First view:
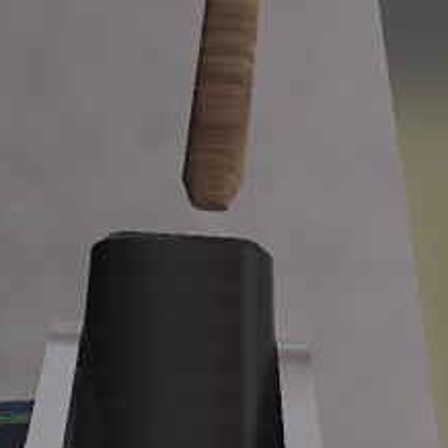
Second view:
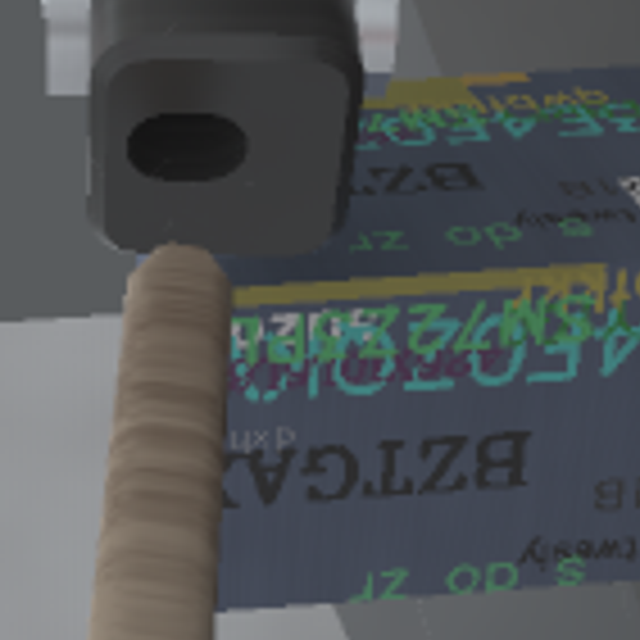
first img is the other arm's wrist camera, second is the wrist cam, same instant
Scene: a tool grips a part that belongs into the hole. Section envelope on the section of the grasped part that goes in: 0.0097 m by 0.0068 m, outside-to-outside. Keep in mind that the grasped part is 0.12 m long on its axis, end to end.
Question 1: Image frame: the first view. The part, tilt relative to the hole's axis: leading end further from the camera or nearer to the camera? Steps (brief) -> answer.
Leading end at (209, 206)
30 mm back along its center line: (228, 40)
If it were straight, that would be at (213, 45)
The difference has a component of 6.3 px nearer to the camera
At about 3.14 px/mm, that's 6.3 / 3.14 = 2.0 mm
Its tail end leans asin(2.0 / 30) = 4° that way, so its leading end points further from the camera
Final answer: further

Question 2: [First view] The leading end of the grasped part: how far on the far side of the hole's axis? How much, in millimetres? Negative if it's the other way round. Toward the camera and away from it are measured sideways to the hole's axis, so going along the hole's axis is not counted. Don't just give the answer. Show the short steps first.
The first view: leading end at (209, 206), hole at (205, 264)
The second view: leading end at (182, 261), hole at (186, 147)
Let g be the gap along the axis, d the offset away from the first view's camera, and s the offset to the right in the first view
s ≈ 0.4 mm
In the first view it looks 8.6 mm out along the axis: 0.94 g - 0.35 d = 8.6
In the second view it looks 10.5 mm out along the axis: 0.66 g + 0.74 d - 0.08 s = 10.5
Solving: g = 10.8 mm, d = 4.6 mm
Final answer: 4.6

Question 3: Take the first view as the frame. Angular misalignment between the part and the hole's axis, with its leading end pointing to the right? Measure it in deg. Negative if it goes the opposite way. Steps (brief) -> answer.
Leading end at (209, 206)
30 mm back along its center line: (228, 40)
If it were straight, that would be at (213, 45)
The difference has a component of 15.2 px to the right
At about 5.81 px/mm, that's 15.2 / 5.81 = 2.6 mm
Its tail end leans asin(2.6 / 30) = 5° that way, so its leading end points to the left
Final answer: -5

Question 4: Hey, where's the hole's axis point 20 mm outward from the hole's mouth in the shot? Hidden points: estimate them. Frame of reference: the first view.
(208, 140)

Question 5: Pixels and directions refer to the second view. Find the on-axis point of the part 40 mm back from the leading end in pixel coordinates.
(154, 594)

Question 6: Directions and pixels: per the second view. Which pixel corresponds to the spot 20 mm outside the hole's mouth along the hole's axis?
(193, 299)

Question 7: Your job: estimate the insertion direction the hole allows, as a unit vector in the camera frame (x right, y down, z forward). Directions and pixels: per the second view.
[0.04, -0.69, 0.72]

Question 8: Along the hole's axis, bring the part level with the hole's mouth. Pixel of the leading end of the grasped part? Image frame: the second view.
(179, 182)

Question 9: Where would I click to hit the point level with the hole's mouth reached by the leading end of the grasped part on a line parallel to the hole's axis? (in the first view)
(207, 275)
